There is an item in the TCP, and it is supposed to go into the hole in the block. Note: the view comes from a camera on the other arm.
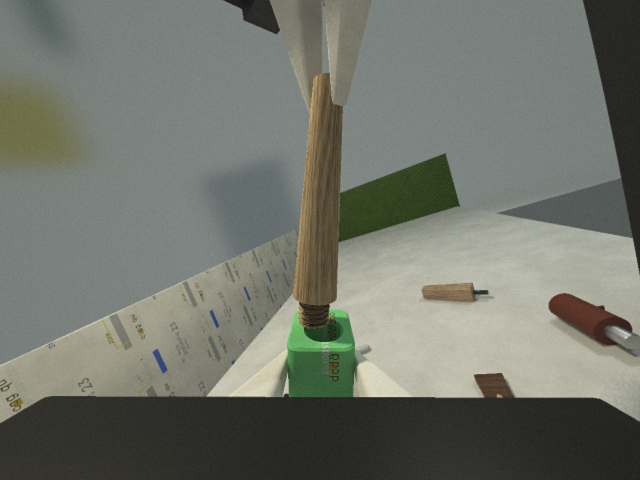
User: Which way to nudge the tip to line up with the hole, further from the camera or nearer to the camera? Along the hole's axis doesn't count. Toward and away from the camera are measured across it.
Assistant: nearer

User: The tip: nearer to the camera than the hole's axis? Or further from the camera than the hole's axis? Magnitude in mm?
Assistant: 3 mm further

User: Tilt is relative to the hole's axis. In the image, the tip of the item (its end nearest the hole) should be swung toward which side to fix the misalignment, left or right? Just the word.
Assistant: right

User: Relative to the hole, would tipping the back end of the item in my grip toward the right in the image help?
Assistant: No

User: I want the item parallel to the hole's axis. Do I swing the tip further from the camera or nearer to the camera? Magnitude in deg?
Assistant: 2.4° further

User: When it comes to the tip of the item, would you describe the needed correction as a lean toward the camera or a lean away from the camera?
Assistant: Away

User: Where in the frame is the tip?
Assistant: (313, 321)

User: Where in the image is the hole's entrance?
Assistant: (323, 329)

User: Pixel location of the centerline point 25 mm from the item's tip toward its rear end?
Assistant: (316, 273)

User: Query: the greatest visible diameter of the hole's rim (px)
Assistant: 34

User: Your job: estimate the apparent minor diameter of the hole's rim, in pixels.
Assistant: 20

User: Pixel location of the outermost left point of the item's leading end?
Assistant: (299, 320)

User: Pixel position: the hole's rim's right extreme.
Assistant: (340, 329)

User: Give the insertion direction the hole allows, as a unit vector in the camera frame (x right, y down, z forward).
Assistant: [0.00, 0.98, 0.19]

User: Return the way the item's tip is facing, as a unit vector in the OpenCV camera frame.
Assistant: [-0.06, 0.99, 0.14]

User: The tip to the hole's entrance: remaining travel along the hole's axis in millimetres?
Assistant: 3 mm

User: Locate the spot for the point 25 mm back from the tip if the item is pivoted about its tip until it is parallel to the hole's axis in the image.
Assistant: (313, 274)

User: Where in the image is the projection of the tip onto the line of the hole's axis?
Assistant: (323, 324)

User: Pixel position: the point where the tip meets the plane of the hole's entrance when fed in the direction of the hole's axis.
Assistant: (313, 326)
